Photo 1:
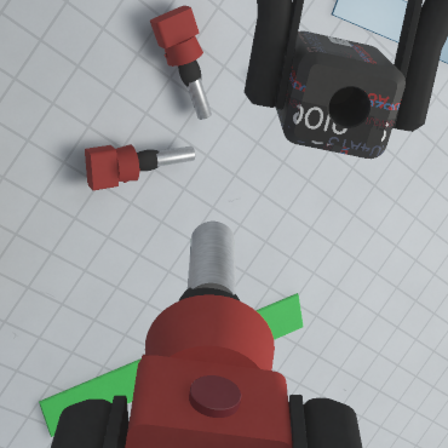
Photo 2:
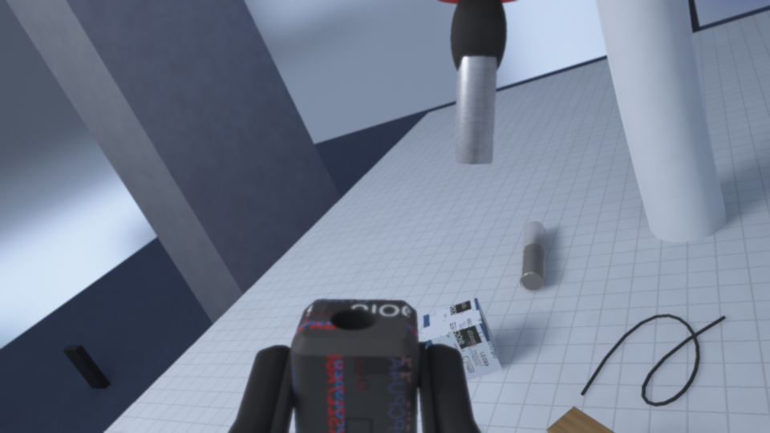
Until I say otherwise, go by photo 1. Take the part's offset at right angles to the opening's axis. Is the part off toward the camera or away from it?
away

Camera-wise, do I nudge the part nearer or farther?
nearer

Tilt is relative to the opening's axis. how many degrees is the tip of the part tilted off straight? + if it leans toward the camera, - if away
+4°

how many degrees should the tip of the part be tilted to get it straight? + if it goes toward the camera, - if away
-4°

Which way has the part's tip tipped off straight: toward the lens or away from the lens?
Toward the lens, by 4°.

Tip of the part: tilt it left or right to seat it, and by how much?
Left by 3°

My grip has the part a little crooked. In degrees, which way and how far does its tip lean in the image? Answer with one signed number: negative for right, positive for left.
-3°

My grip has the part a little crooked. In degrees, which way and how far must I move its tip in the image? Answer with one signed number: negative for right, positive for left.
3°

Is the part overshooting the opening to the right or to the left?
left

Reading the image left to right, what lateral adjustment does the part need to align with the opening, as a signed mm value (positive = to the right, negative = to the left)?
+32 mm
